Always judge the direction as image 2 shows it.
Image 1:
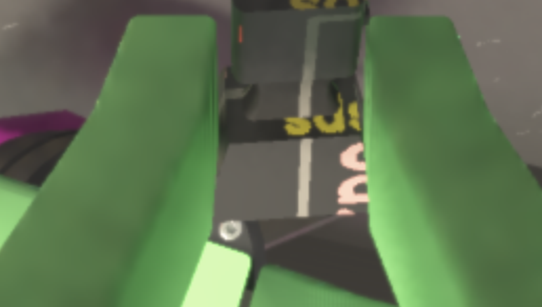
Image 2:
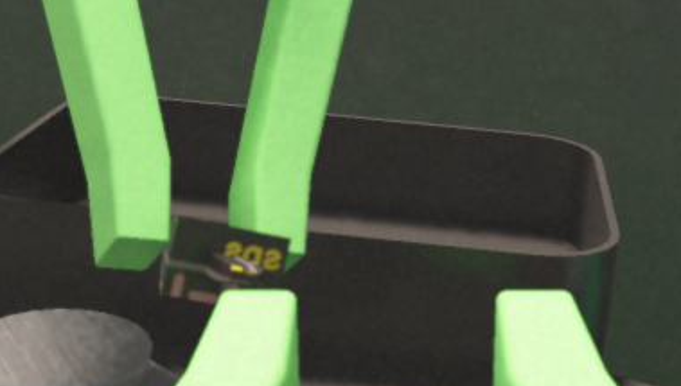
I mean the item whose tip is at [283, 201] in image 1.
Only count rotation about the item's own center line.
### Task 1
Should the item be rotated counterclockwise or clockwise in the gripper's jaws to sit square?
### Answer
counterclockwise
